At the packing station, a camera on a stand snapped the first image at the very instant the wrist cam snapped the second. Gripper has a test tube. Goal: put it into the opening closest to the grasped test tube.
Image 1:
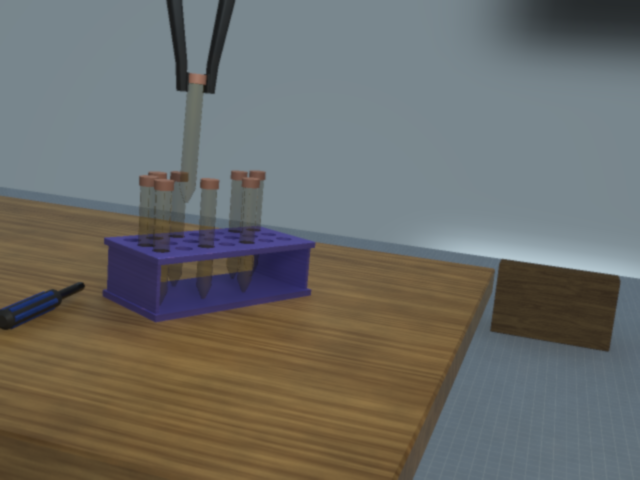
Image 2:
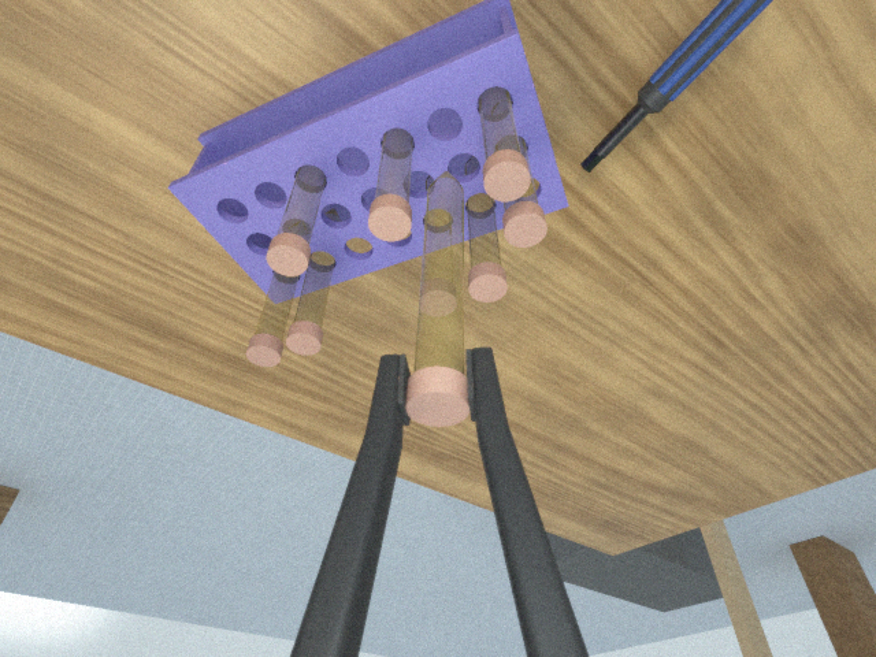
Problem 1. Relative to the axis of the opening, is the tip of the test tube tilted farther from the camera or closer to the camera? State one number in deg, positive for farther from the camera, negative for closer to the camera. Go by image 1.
-1

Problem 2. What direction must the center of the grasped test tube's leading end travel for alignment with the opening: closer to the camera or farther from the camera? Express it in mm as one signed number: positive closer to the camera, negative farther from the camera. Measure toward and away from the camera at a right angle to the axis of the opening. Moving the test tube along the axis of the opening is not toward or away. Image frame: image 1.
-0.1

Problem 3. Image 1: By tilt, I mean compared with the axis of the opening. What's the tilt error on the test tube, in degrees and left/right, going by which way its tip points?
2° left

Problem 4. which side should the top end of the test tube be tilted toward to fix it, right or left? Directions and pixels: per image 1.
left
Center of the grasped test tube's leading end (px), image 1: (186, 202)
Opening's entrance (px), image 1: (184, 248)
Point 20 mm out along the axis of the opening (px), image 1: (185, 223)
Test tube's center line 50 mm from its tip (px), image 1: (191, 137)
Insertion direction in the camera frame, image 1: [-0.09, 0.98, 0.19]
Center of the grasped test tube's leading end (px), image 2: (446, 175)
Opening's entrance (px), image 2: (444, 124)
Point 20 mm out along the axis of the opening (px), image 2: (445, 150)
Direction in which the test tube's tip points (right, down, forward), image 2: [0.03, -0.75, 0.66]
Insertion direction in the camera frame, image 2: [0.00, -0.74, 0.67]
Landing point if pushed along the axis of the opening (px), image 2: (445, 124)
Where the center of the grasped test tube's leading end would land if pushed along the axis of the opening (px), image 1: (183, 248)

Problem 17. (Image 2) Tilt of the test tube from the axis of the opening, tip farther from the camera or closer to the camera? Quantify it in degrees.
Closer, 1 degree
